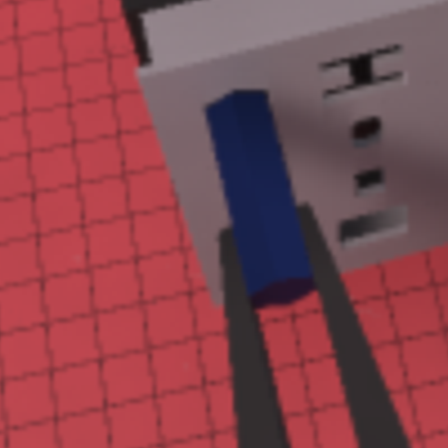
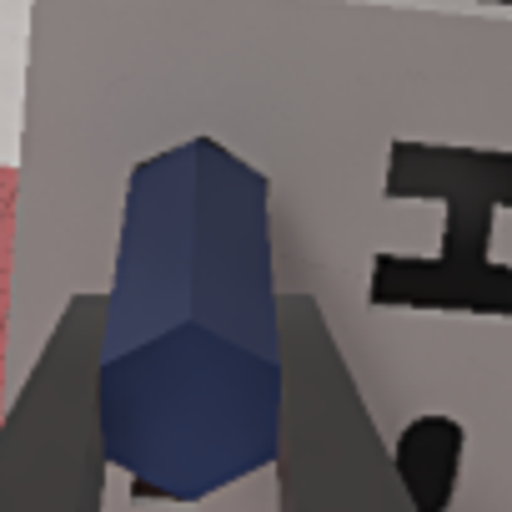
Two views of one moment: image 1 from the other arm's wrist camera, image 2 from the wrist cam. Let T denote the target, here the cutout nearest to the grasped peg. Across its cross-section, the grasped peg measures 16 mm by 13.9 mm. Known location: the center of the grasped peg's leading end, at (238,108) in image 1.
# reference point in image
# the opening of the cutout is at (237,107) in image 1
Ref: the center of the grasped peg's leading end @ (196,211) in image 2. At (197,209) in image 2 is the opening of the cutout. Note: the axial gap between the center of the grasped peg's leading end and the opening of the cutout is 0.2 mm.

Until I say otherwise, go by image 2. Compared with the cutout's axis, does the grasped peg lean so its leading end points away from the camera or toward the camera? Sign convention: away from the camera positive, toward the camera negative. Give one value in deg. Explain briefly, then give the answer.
If it were straight, the grasped peg would be seen about 21° from end-on
It's seen about 21° from end-on
Its rear end leans 21 - 21 = 0°
Final answer: 0
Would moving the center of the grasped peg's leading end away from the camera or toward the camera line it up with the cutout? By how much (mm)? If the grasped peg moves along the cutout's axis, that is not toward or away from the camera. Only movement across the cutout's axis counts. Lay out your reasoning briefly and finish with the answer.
Image 2: leading end at (196,211), cutout at (197,209)
Image 1: leading end at (238,108), cutout at (237,107)
Let g be the gap along the axis, d the offset away from image 2's camera, and s the offset to the right in image 2
s ≈ 0.0 mm
In image 2 it looks 0.1 mm out along the axis: 0.35 g + 0.94 d = 0.1
In image 1 it looks 0.2 mm out along the axis: 0.88 g + 0.47 d - 0.03 s = 0.2
Solving: g = 0.2 mm, d = 0.0 mm
Final answer: 0.0 mm
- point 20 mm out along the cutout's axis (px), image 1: (257,186)
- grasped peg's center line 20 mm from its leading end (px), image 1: (257,187)
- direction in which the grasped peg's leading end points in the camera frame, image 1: [-0.27, -0.80, 0.53]
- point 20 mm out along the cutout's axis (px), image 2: (194,286)
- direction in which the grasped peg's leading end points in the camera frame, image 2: [0.00, -0.25, 0.97]
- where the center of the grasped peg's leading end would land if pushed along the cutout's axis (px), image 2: (196,210)
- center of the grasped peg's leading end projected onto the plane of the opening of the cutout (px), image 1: (237,107)
